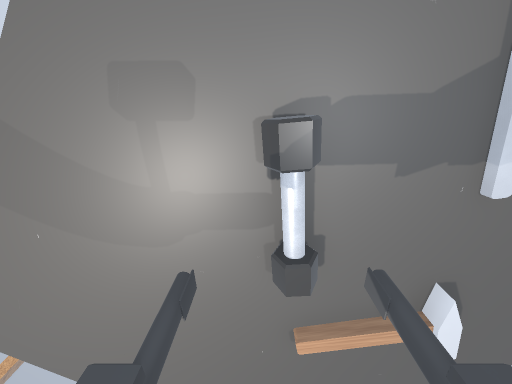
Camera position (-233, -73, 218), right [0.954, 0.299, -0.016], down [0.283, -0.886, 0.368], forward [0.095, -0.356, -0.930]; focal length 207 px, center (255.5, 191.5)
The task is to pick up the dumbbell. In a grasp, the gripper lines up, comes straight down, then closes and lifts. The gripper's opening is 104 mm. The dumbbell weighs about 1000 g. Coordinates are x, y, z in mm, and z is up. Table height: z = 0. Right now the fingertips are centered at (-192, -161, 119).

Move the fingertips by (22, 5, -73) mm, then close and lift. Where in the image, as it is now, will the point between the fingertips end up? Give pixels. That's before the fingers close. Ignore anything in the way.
(296, 221)

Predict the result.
The fingers miss it, and close on air.
